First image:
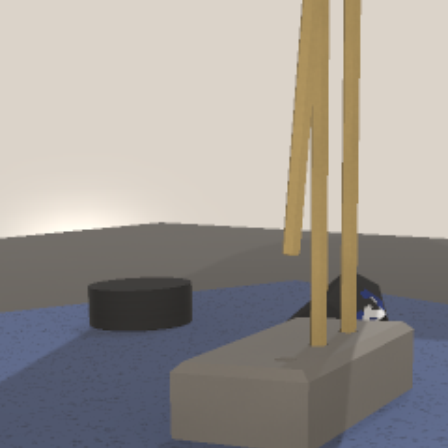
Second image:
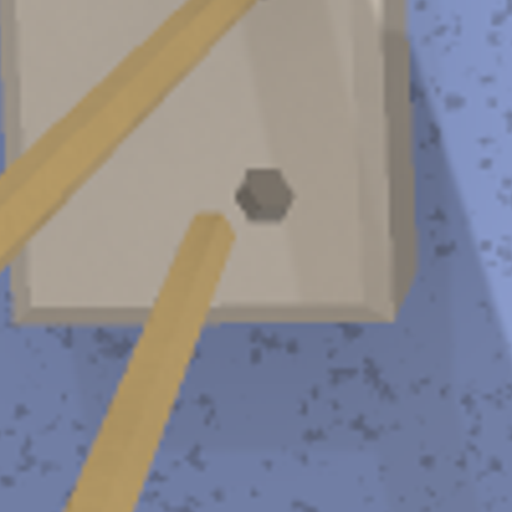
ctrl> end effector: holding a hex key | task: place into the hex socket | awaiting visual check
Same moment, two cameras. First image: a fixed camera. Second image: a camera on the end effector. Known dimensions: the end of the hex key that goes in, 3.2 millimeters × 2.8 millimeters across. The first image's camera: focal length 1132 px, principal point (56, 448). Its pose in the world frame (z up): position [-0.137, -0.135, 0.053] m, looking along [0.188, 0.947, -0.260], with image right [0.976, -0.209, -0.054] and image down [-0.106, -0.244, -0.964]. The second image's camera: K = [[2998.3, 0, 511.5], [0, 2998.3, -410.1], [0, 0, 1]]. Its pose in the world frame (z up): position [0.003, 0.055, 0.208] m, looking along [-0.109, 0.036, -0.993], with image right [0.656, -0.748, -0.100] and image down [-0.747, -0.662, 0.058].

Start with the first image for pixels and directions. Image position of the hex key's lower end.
(290, 254)

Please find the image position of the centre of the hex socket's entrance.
(285, 359)

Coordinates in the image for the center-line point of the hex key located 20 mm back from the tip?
(300, 134)

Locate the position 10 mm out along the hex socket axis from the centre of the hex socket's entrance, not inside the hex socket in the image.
(285, 302)

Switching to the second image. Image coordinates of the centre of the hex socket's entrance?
(264, 196)

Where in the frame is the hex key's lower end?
(210, 235)

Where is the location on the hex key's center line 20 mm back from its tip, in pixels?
(168, 337)

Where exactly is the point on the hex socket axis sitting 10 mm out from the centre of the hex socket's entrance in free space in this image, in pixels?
(235, 237)

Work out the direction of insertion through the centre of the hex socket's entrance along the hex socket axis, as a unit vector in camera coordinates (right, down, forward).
[0.10, -0.06, 0.99]

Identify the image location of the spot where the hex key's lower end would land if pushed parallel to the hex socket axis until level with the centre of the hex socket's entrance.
(264, 161)

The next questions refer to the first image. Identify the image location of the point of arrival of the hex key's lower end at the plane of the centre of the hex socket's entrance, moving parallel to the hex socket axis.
(290, 357)

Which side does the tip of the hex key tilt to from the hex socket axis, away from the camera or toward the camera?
Away

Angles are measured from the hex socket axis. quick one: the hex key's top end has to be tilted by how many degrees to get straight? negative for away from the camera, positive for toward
-2°

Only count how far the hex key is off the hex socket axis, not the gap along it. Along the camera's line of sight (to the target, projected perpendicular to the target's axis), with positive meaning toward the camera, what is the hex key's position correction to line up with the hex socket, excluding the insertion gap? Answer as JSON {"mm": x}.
{"mm": 2.1}

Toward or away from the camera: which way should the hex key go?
Toward the camera

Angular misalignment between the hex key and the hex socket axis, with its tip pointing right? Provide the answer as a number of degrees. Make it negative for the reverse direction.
-5

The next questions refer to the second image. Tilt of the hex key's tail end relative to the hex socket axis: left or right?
Right

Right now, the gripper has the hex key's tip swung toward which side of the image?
Left
